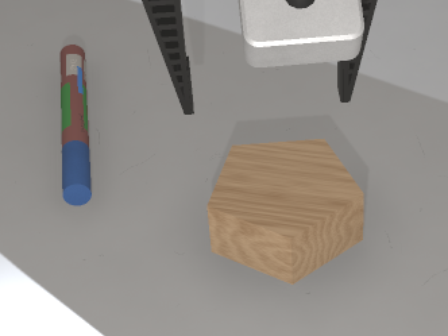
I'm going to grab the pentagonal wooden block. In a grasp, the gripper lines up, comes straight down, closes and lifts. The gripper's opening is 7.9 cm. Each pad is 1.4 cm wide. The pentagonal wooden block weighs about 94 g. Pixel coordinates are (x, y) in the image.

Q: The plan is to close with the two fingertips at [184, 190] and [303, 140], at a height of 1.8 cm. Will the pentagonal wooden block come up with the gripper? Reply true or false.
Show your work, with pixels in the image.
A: Way in: clear.
The fingers overlap it by 1.6 cm from their tips.
They meet a corner or a slope.
That's too steep for friction to hold.
Answer: false
